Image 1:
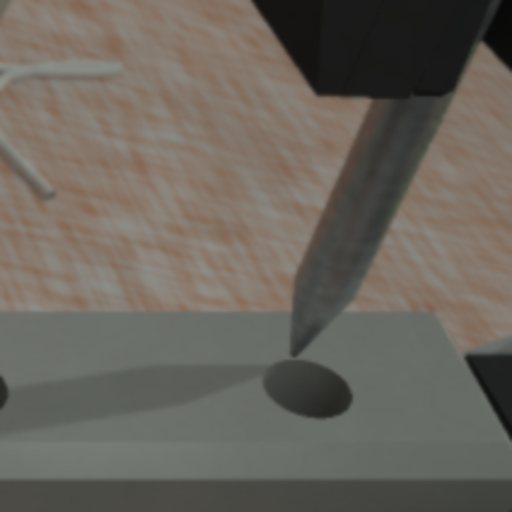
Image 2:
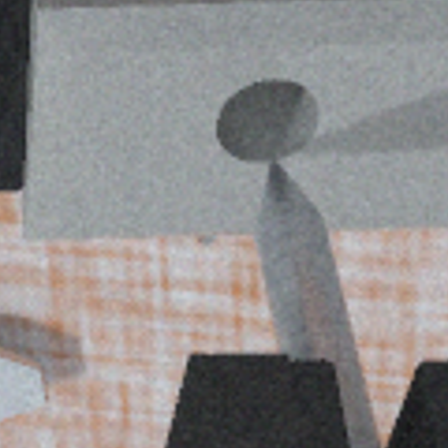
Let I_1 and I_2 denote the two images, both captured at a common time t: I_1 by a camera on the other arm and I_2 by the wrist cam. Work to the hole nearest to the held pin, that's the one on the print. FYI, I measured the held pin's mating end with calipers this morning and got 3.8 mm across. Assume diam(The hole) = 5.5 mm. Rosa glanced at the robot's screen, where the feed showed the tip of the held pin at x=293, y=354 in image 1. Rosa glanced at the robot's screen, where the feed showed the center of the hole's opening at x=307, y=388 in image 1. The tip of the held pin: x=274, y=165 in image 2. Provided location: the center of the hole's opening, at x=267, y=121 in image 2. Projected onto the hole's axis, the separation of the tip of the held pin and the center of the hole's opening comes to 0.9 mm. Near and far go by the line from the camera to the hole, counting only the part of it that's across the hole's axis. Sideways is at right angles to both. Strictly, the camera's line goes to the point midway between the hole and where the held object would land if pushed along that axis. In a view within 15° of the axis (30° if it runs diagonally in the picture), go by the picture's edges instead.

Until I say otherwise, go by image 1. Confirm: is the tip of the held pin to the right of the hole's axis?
No

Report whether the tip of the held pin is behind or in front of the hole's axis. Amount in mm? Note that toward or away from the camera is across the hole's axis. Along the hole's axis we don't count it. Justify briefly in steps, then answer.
Image 1: tip at x=293, y=354, hole at x=307, y=388
Image 2: tip at x=274, y=165, hole at x=267, y=121
Let g be the gap along the axis, d the offset away from image 1's camera, and s the offset to the right in image 1
s ≈ -1.6 mm
In image 1 it looks 1.7 mm out along the axis: 0.78 g + 0.62 d + 0.01 s = 1.7
In image 2 it looks -0.2 mm across the axis (right is positive): -0.77 d - 0.64 s = -0.2
Solving: g = 0.9 mm, d = 1.6 mm
=> Behind, 1.6 mm
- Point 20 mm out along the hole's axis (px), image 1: x=441, y=112
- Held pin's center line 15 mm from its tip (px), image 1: x=386, y=154
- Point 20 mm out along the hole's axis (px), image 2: x=328, y=376
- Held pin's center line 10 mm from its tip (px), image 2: x=302, y=286
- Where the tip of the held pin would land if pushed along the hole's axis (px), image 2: x=271, y=154
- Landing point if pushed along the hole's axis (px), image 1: x=288, y=365
